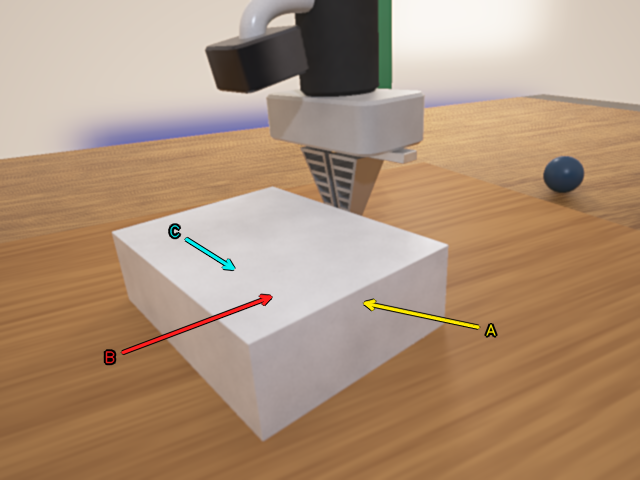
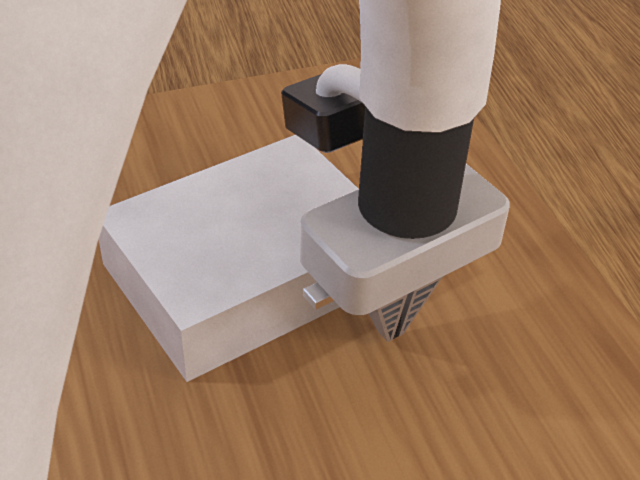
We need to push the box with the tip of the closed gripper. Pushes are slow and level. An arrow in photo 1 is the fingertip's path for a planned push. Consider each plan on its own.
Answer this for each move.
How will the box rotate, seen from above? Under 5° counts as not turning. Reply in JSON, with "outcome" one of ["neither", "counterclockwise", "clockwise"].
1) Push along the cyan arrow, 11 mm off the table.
{"outcome": "neither"}
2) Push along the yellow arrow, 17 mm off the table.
{"outcome": "neither"}
